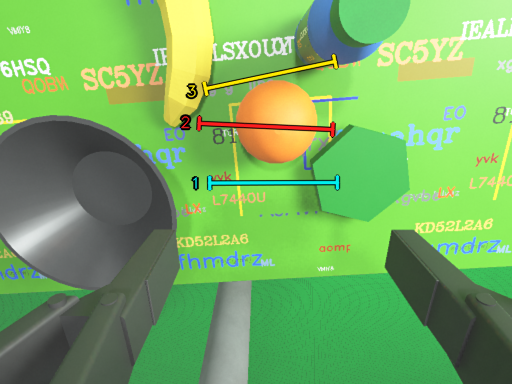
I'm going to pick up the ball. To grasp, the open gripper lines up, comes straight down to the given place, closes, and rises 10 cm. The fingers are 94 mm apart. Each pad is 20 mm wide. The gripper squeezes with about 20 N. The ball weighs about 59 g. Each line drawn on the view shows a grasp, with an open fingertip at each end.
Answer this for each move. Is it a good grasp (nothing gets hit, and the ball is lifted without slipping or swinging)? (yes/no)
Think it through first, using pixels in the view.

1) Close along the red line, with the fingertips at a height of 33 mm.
Open fingertips: (199, 123) and (332, 129)
Way in: clear.
The fingers overlap it by 24 mm from their tips.
Width at the pads: 55 mm
Once gripped, the pads press on it about 10° from head-on.
Weight: about 59 g
Center of mass: (276, 123), 2 mm horizontally from the middle of where it's gripped
The pads can hold that.
Answer: yes
